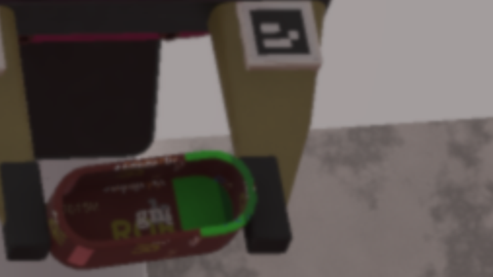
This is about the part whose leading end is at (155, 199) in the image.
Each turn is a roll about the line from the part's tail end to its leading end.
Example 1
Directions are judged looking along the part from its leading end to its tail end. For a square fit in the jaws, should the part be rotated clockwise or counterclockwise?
Clockwise
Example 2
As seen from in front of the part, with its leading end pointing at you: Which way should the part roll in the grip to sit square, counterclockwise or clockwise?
Clockwise
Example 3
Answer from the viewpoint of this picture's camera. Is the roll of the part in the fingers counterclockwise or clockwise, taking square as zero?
Counterclockwise
